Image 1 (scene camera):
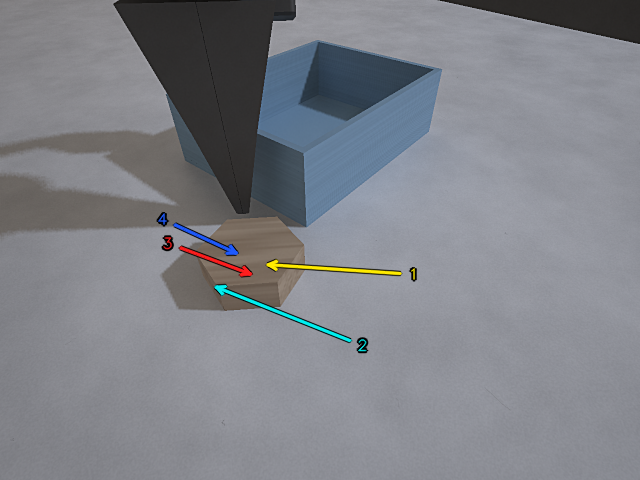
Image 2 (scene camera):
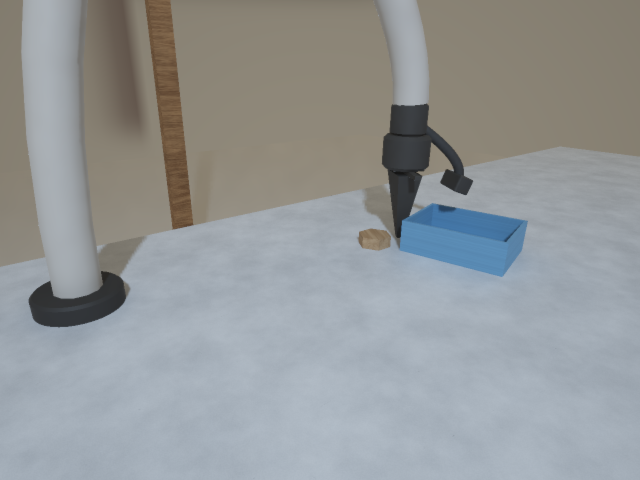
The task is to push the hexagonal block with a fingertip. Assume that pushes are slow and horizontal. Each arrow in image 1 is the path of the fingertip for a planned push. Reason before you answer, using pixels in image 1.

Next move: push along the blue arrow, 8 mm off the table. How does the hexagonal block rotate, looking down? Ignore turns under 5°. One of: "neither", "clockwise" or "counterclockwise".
Center of mass: (252, 260)
Path: (175, 225) to (236, 252)
The line of the push goes through the center of mass.
That leaves almost no lever to turn it.
Answer: neither
